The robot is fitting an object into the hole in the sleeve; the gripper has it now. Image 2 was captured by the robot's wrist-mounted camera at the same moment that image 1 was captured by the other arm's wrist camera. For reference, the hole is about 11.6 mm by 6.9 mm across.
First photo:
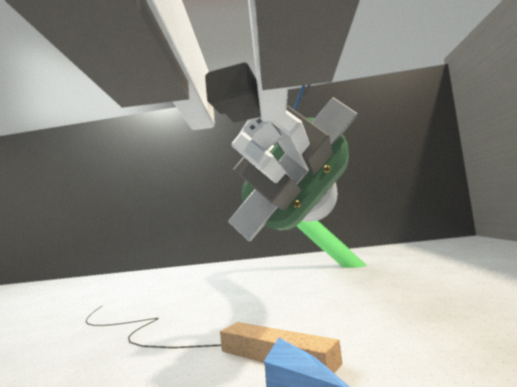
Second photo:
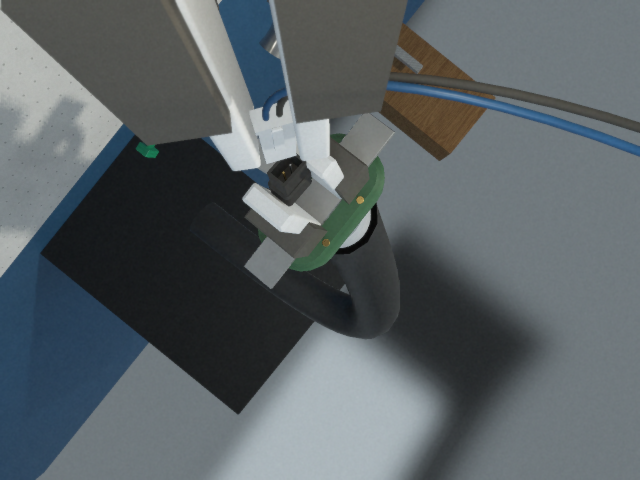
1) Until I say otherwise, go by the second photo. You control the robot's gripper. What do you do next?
Tilt the object's back end 2° to the left and 3° away from the viewer, pivoting on its tip. Twist it 32° anticlockwise, as seen from its back end. Shift the object 1.3 mm to the right and 1.8 mm toward the viewer. Then push it straight in.

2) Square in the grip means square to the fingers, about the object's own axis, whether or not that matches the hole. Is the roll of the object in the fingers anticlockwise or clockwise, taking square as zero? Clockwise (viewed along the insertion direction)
anticlockwise
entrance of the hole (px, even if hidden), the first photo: [247, 109]
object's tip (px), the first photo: [255, 124]
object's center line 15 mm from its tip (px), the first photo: [264, 133]
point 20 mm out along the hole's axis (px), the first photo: [260, 126]
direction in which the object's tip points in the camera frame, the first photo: [-0.27, -0.08, -0.96]
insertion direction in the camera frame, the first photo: [-0.27, -0.14, -0.95]
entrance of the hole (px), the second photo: [286, 167]
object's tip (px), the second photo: [278, 151]
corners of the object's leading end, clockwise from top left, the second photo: [261, 147], [290, 139], [296, 155], [266, 164]
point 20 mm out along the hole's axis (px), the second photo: [280, 145]
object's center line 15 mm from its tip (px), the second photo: [275, 134]
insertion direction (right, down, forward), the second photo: [0.01, 0.18, 0.98]
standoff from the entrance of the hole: 11.7 mm
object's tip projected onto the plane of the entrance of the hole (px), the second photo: [282, 164]
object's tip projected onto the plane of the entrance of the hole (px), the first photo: [247, 114]
